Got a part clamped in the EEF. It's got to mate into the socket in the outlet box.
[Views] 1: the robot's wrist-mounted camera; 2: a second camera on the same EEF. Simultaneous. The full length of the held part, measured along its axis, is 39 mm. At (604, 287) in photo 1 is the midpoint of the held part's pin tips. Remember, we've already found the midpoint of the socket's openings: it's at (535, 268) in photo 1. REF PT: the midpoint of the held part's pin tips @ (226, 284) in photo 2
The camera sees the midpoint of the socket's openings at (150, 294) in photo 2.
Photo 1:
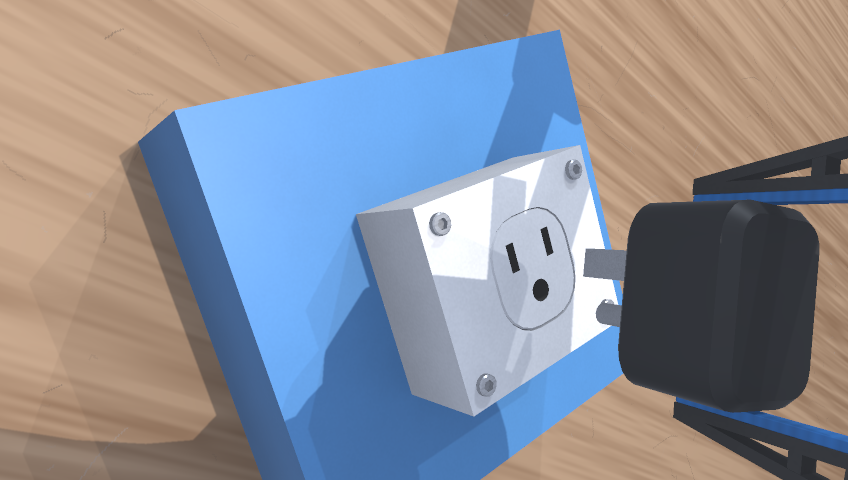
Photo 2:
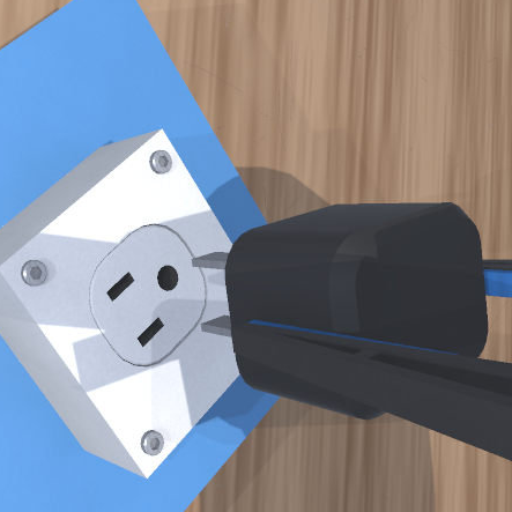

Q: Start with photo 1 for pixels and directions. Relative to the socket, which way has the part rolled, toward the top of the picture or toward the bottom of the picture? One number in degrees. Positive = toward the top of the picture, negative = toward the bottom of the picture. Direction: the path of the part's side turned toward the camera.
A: 25
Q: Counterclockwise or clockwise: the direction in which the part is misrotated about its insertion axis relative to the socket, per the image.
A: clockwise
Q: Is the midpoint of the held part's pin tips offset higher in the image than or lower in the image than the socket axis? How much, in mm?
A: 3.7 mm lower
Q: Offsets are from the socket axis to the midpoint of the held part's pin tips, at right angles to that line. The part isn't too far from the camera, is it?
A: Yes, it is.
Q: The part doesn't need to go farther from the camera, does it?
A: No, it doesn't.
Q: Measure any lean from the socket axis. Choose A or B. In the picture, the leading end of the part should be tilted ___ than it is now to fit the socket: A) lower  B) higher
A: A
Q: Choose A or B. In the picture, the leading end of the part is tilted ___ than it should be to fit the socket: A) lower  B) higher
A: B
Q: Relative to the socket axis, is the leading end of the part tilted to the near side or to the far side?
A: Far side
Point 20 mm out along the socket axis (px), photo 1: (598, 270)
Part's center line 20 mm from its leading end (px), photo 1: (679, 296)
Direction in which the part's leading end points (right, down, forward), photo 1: [-0.49, -0.03, 0.87]
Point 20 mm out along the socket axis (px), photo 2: (212, 297)
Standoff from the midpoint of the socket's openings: 20.3 mm
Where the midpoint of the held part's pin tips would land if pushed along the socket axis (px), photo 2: (162, 282)
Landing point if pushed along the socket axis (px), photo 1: (539, 283)
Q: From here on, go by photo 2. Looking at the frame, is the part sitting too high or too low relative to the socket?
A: Too high
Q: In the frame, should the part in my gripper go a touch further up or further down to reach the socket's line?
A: down
